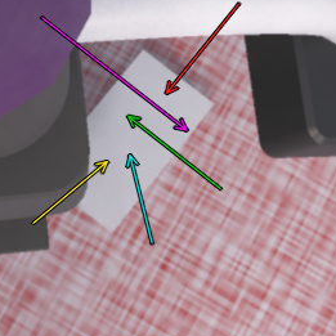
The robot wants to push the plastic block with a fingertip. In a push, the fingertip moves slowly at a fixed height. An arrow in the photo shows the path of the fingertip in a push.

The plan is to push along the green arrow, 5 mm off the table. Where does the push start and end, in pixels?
From [220, 188] to [128, 116]

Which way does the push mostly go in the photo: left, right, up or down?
left

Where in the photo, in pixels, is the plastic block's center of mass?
[127, 142]

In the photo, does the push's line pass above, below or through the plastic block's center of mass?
Above it

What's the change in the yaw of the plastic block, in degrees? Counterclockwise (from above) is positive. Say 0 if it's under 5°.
46
